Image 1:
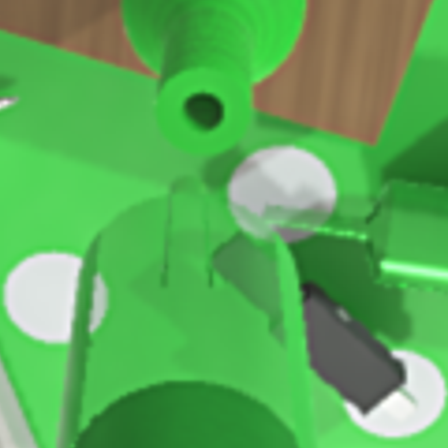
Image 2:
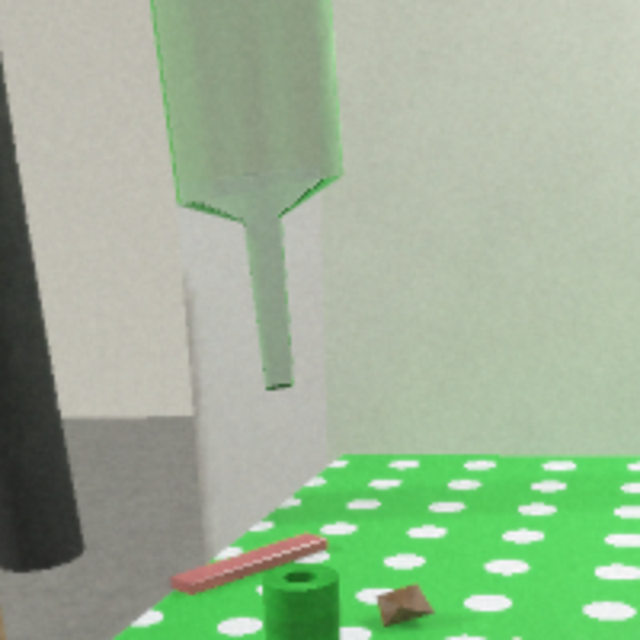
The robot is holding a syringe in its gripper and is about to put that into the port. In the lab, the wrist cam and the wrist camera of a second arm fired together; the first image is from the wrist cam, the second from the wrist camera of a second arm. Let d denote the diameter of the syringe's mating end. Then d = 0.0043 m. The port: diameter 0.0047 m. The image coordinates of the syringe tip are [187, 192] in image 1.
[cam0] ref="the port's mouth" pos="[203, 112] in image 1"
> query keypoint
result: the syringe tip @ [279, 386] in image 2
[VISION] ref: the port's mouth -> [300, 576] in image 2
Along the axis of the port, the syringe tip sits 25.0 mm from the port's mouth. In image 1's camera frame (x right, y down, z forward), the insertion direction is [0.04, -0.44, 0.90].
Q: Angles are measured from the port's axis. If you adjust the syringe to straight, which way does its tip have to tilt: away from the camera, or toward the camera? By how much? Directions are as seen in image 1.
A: Toward the camera, 3 degrees

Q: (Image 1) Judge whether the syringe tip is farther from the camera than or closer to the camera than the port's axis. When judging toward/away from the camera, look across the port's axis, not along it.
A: Closer

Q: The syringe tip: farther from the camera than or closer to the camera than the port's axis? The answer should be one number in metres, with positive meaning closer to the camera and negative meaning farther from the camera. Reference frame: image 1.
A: 0.003

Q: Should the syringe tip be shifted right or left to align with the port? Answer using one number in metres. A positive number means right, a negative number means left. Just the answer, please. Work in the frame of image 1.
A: 0.001

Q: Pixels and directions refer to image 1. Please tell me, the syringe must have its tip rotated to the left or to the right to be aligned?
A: To the right.

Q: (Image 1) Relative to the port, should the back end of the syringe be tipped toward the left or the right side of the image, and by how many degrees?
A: Toward the left side, 2 degrees
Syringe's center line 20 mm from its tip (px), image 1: [187, 287]
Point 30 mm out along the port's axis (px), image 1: [191, 242]
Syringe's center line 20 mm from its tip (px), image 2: [260, 203]
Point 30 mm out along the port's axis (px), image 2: [291, 339]
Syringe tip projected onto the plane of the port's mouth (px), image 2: [288, 583]
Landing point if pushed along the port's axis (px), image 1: [197, 88]
